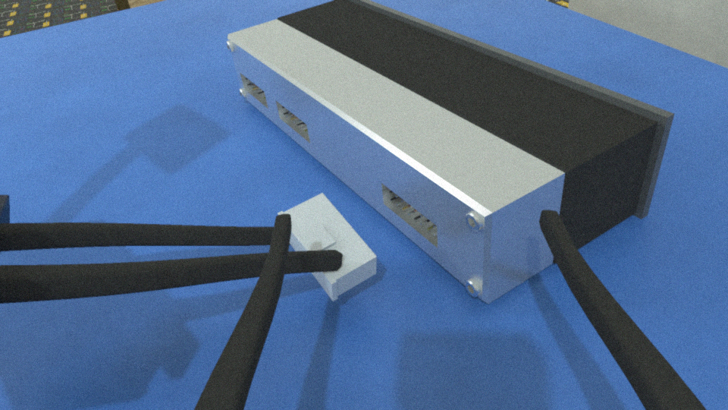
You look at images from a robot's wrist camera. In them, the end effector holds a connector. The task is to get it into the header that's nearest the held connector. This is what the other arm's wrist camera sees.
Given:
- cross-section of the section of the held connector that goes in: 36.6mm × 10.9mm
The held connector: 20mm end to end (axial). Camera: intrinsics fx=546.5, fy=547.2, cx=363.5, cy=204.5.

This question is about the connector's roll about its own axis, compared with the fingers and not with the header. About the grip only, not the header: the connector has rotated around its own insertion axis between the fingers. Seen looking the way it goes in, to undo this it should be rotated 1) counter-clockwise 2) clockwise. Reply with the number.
1
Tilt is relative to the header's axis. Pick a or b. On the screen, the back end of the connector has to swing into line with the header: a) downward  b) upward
b
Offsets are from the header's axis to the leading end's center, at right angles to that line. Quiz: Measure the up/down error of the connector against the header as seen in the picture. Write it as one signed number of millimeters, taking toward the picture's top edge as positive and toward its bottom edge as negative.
+4 mm
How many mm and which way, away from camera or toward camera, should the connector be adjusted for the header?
4 mm away from the camera.
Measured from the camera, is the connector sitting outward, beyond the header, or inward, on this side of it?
Inward
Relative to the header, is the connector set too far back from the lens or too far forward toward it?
Too far forward toward the lens, 4 mm.
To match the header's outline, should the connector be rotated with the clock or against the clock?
against
